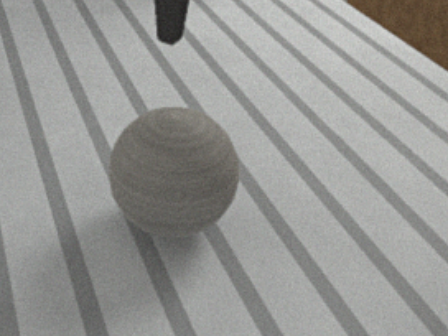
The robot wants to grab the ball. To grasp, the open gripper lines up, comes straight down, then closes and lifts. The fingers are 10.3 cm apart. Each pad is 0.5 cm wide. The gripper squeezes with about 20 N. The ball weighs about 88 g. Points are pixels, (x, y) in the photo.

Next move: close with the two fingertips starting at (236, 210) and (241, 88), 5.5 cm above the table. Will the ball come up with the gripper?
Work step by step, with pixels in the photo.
Way in: clear.
Between the pads: nothing. They close 0.4 cm to the side of it.
Answer: No
